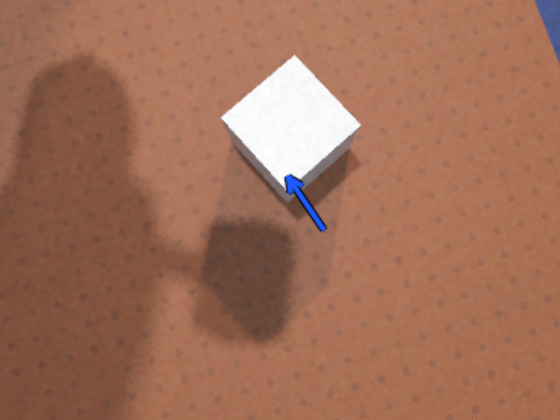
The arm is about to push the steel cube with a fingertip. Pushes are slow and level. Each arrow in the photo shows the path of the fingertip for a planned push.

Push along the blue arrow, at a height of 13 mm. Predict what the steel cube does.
It slides, and turns clockwise by about 10° (seen from above).
